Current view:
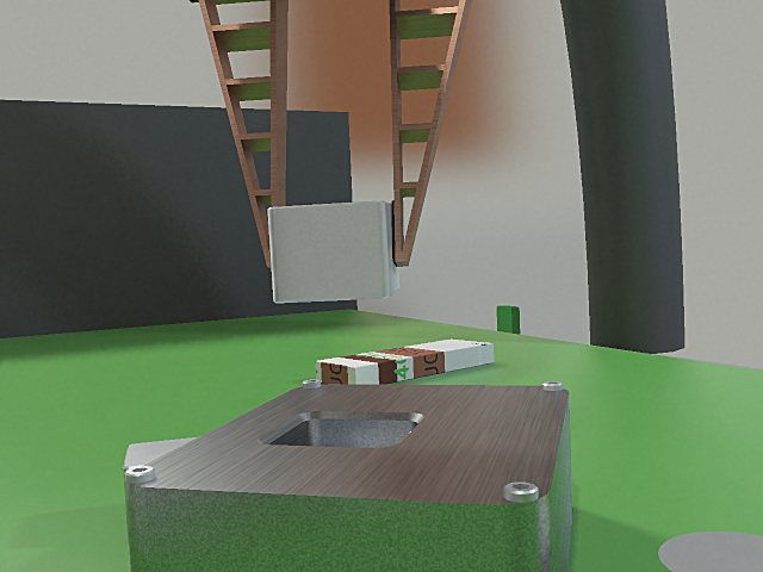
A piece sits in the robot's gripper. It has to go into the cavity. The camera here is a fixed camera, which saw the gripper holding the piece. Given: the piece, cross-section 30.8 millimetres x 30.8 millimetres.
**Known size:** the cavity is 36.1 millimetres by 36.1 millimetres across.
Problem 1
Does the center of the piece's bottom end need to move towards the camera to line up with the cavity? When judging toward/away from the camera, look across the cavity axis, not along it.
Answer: No
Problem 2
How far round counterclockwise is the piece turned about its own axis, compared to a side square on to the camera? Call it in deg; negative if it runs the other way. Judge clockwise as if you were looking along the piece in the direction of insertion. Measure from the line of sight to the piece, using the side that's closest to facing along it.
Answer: -9.9
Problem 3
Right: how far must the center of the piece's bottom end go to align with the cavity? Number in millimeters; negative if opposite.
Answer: -1
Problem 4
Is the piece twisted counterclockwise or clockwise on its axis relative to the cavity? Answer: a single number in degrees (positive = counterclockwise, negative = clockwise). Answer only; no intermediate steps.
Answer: 9.1
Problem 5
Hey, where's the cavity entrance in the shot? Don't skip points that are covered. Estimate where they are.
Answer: (344, 427)
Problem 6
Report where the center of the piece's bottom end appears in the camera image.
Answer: (340, 295)
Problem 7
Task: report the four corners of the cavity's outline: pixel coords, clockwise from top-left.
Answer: (258, 442), (307, 412), (420, 414), (389, 446)
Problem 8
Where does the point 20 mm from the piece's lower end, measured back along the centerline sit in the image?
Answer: (335, 223)
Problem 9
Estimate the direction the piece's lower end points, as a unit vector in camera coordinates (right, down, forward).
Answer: [0.05, 1.00, 0.07]
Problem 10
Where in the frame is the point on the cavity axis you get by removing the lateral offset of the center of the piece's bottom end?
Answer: (338, 295)
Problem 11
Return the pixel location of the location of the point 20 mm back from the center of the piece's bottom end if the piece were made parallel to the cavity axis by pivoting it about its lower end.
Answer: (336, 223)
